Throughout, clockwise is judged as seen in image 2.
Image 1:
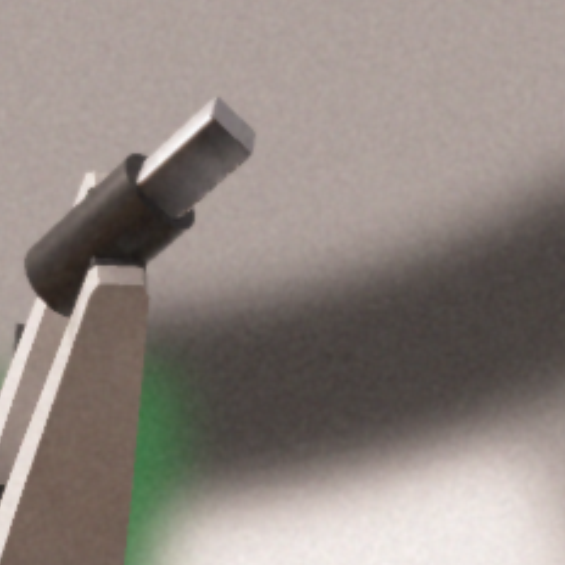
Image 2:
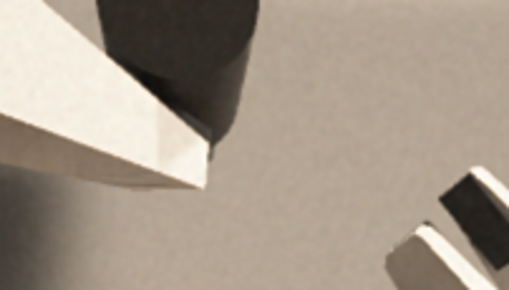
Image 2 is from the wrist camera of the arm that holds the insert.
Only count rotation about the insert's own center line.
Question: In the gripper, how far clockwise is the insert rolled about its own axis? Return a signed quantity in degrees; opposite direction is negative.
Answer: -20

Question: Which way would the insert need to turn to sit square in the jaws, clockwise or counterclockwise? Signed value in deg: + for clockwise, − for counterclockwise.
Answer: 20
